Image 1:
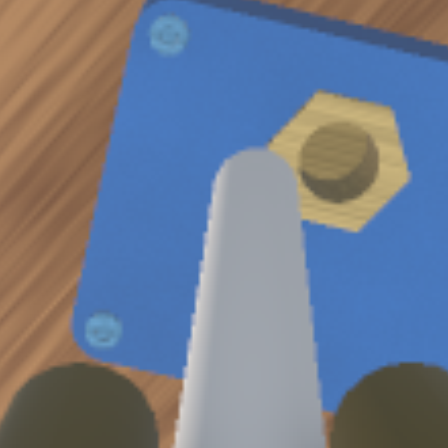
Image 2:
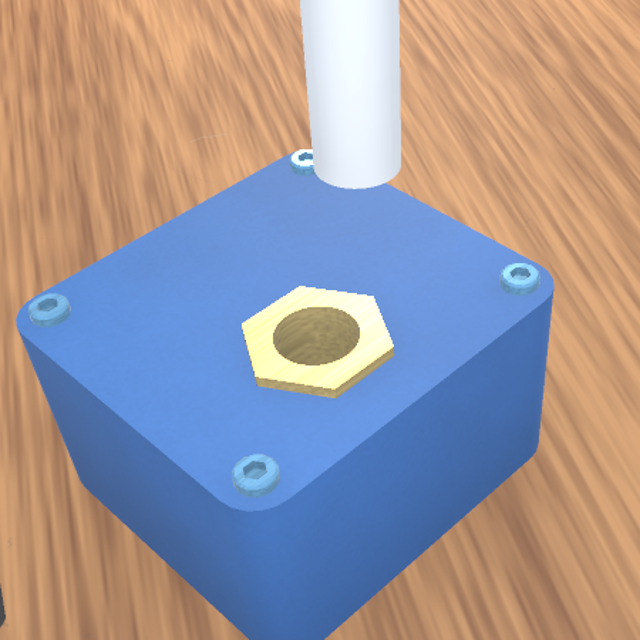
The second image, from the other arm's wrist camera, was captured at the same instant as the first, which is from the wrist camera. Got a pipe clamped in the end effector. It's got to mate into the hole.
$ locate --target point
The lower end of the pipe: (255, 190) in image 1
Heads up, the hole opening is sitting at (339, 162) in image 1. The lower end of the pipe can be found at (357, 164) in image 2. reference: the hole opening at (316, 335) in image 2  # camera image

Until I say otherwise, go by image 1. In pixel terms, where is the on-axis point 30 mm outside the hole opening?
(358, 202)
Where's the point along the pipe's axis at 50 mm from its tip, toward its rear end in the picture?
(253, 277)
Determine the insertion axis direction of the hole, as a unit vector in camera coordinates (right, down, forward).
[0.01, -0.33, 0.94]
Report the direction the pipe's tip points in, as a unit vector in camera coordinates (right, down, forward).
[0.05, -0.33, 0.94]
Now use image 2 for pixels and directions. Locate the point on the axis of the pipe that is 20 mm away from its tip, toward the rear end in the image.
(350, 21)
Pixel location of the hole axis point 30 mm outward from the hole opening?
(293, 153)
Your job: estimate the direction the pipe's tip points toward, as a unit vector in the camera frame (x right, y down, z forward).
[0.01, 0.70, 0.71]
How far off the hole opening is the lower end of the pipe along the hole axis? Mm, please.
20.4 mm
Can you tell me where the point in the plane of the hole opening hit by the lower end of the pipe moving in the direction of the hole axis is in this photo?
(366, 281)
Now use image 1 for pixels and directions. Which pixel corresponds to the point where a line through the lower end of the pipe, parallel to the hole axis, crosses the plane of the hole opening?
(250, 164)
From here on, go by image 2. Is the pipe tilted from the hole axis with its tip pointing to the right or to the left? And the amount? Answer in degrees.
Left, 1.4 deg
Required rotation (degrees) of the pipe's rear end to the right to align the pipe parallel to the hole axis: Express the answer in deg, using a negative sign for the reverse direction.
-1.4
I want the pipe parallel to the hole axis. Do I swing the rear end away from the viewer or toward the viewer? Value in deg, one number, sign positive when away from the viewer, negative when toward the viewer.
-1.9
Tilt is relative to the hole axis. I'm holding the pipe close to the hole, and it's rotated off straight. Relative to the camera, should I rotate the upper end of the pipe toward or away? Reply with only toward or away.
toward
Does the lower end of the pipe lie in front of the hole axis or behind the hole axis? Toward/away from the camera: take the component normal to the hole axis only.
Behind
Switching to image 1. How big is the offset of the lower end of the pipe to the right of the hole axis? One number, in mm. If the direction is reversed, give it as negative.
-13.7
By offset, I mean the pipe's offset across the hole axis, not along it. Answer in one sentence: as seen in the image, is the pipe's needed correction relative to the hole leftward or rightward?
Its needed correction is rightward.
